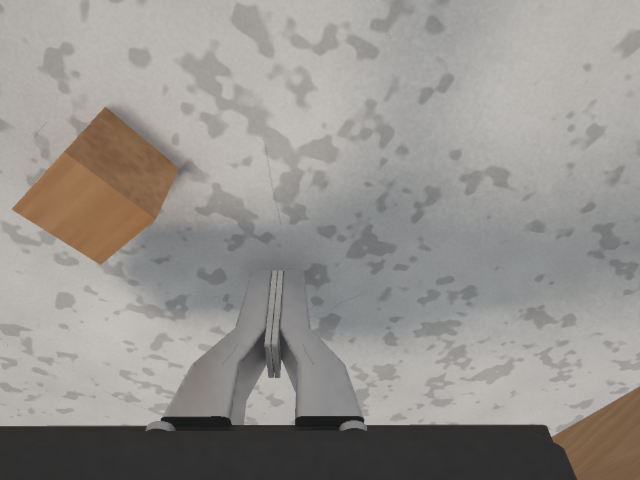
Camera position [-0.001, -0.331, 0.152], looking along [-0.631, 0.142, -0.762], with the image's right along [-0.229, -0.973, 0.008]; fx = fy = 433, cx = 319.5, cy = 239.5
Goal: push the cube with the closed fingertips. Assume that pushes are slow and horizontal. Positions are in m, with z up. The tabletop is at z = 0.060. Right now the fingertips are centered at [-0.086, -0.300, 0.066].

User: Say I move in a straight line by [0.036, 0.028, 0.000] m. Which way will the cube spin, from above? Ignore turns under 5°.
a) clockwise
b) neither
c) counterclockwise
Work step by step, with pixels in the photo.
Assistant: The push goes from [279, 287] to [124, 207].
In the photo, it goes mostly left.
The center of mass is at [102, 187]. Projected to the push's height, it's at [109, 177].
The push's line passes below the center of mass.
Pushing left, below the center of mass, turns it clockwise.
Answer: a

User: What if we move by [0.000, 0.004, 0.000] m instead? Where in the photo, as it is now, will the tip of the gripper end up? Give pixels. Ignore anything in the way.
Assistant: [265, 289]

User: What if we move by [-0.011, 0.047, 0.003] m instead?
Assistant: [143, 343]
